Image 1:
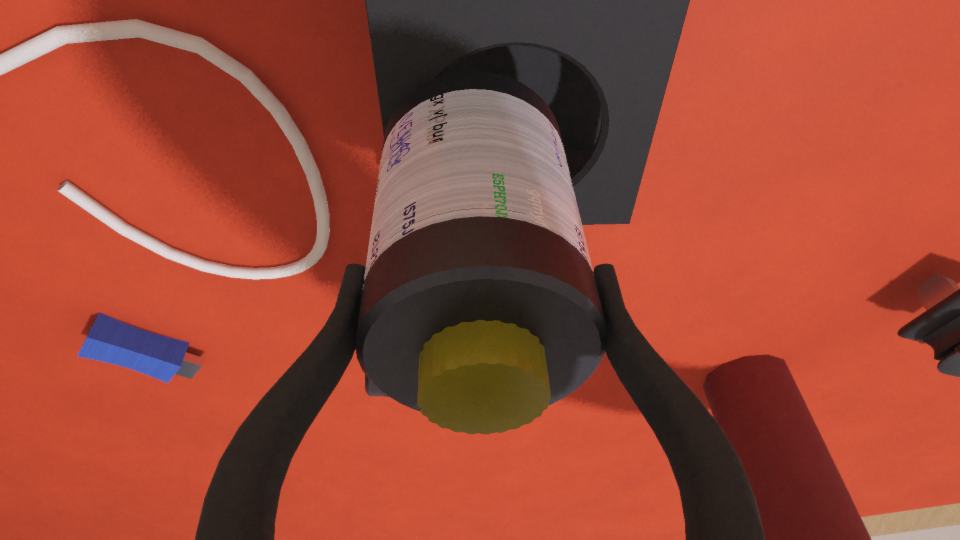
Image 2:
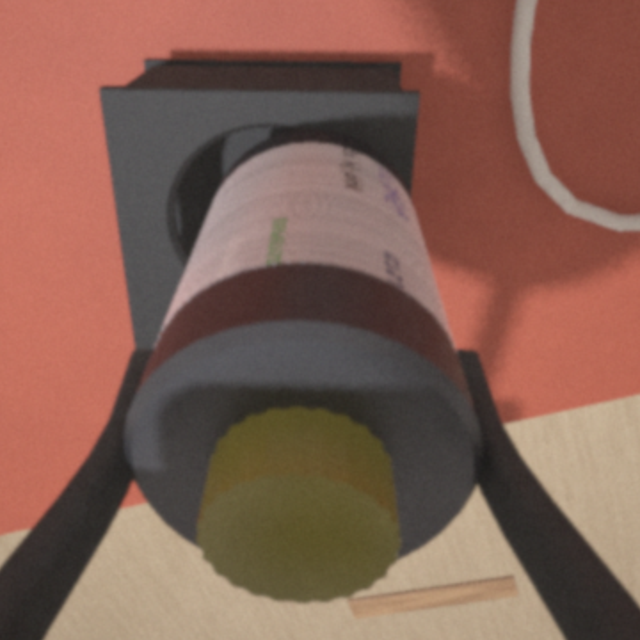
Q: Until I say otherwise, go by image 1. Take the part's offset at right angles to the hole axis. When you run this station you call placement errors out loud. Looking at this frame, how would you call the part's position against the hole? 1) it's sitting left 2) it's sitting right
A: 1
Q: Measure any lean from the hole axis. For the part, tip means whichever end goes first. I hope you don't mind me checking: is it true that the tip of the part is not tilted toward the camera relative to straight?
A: Yes
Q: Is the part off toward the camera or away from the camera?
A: away from the camera
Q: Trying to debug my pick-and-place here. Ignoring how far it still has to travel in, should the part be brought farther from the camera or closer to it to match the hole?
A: Closer
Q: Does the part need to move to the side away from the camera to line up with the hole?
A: No
